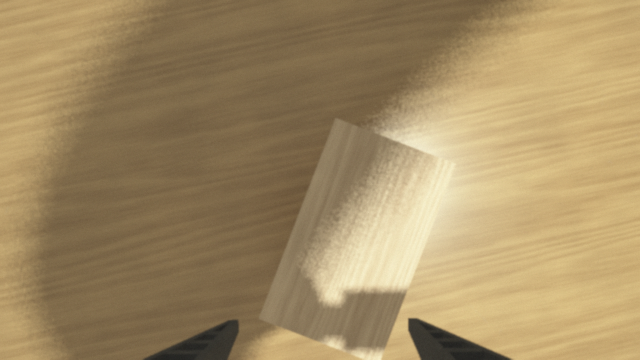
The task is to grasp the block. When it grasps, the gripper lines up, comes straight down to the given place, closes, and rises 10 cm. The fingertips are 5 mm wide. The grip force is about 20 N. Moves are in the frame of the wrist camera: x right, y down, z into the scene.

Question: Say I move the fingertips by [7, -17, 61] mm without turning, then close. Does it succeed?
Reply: No

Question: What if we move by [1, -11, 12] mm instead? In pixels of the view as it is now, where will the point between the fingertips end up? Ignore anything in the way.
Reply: [325, 288]

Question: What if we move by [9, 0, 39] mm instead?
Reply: [341, 296]

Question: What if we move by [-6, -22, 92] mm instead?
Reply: [312, 236]
